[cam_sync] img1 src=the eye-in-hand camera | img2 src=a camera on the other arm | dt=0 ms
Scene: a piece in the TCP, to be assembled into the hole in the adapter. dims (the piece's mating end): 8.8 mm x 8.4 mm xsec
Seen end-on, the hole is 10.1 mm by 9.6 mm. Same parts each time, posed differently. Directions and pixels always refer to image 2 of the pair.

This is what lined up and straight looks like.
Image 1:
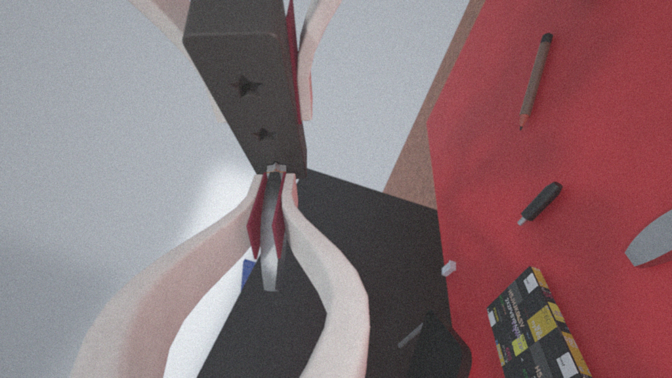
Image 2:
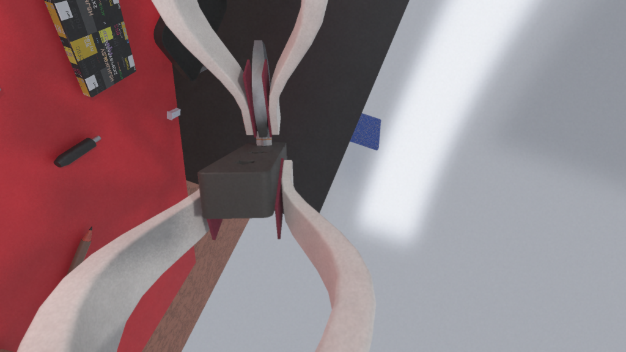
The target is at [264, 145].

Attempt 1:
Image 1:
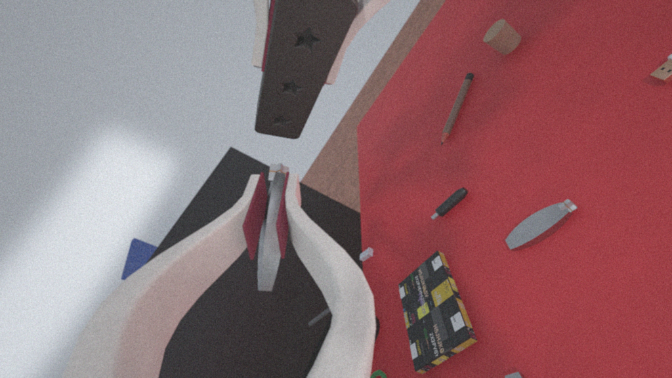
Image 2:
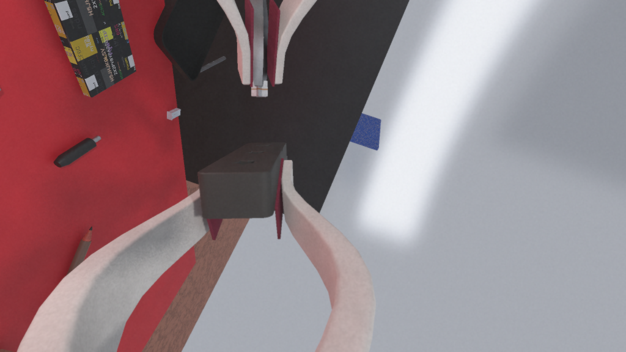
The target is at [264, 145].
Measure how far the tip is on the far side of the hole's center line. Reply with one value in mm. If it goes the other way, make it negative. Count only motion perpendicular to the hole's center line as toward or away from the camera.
-3.9

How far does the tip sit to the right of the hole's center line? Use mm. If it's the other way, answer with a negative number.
-1.3
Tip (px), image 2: [259, 96]
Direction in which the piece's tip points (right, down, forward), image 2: [-0.02, 0.98, 0.20]

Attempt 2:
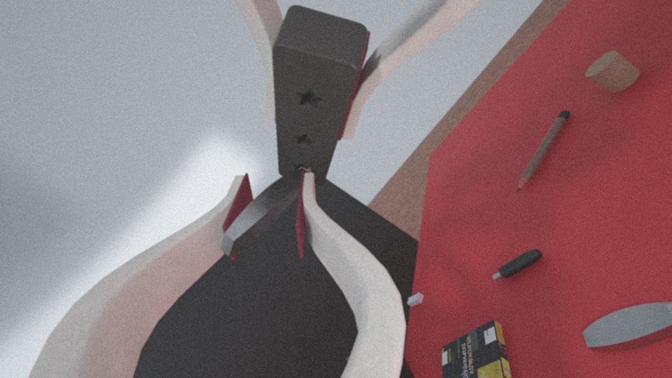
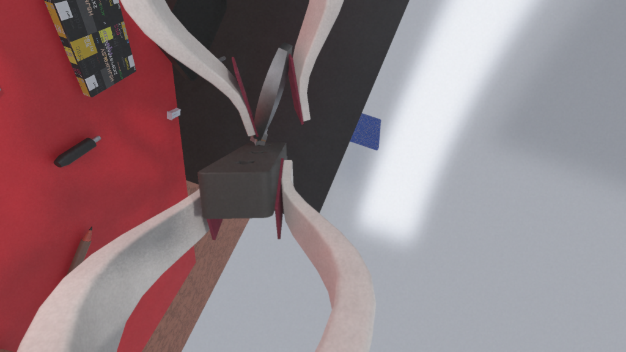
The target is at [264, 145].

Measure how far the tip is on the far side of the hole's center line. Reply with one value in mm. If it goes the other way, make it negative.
-1.0

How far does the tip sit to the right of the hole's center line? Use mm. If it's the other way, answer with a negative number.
-3.8
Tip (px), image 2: [257, 141]
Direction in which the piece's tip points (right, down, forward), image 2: [-0.34, 0.70, 0.63]

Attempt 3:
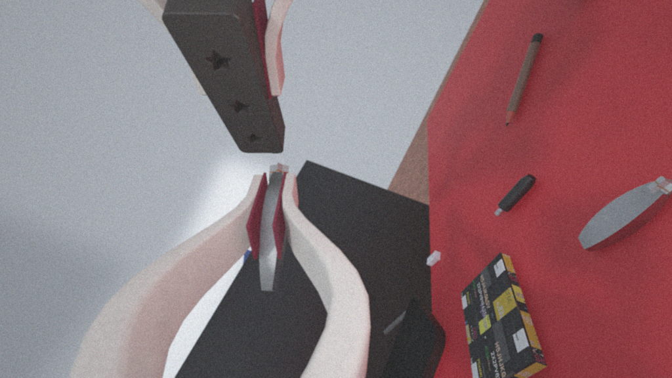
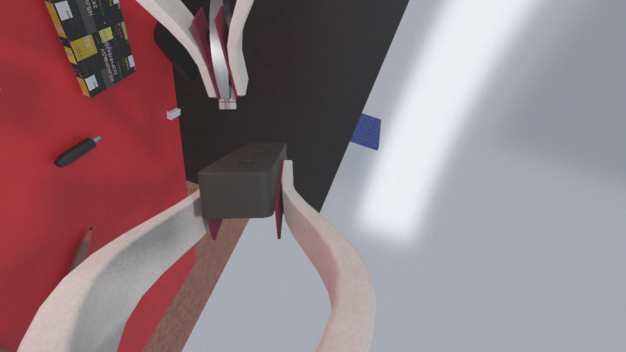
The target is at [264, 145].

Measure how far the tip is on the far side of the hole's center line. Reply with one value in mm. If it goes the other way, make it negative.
-6.7

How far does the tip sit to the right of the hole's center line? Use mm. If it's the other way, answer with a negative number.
-18.2
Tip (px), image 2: [228, 109]
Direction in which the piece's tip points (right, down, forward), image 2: [0.01, 0.97, 0.23]
